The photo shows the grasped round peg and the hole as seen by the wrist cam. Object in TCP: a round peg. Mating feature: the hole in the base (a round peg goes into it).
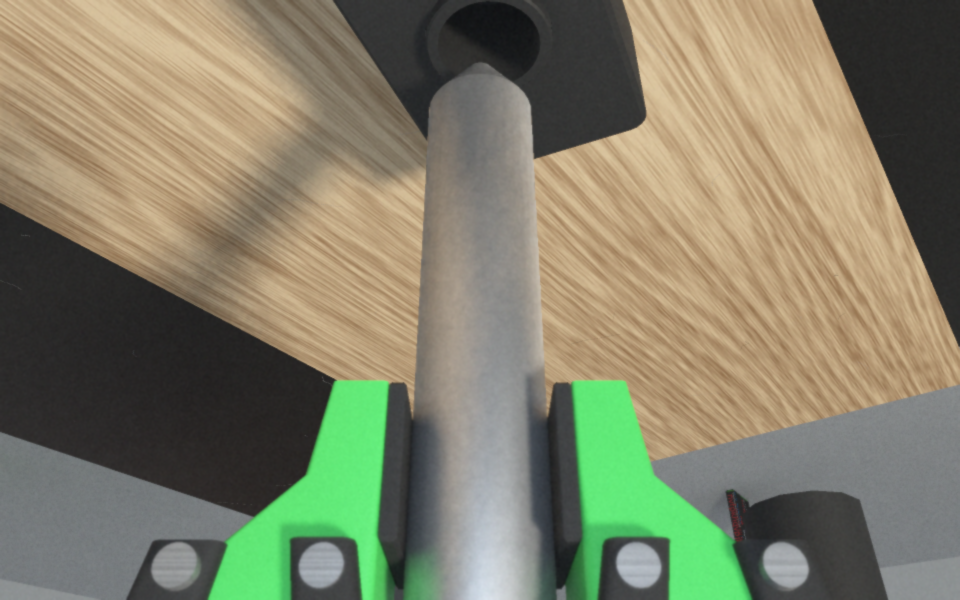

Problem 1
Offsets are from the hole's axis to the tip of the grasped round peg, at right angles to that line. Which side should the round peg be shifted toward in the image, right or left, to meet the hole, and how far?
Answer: Right, 2 mm

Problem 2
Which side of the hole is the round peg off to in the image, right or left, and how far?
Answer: Left, 2 mm

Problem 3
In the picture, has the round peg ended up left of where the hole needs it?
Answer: Yes

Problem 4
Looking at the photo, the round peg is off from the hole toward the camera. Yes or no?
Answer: No
